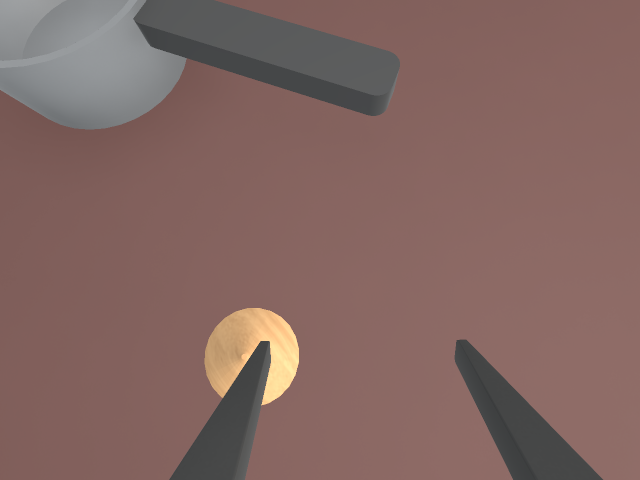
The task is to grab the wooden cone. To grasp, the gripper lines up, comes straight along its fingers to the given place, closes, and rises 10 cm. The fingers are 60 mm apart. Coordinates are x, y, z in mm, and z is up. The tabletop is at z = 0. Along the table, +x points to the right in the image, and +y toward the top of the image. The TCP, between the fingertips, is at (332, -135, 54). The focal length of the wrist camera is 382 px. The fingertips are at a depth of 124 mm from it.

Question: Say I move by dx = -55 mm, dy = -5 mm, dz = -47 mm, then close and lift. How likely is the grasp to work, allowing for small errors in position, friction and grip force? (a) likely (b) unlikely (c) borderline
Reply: b

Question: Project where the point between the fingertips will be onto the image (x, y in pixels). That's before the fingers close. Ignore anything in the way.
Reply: (230, 359)

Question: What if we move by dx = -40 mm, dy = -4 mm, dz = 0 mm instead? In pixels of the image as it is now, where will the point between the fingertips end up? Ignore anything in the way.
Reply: (240, 363)

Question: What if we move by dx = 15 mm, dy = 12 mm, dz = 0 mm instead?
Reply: (407, 313)

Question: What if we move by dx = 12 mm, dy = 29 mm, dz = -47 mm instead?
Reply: (377, 282)

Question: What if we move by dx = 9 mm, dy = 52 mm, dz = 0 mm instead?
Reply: (383, 199)
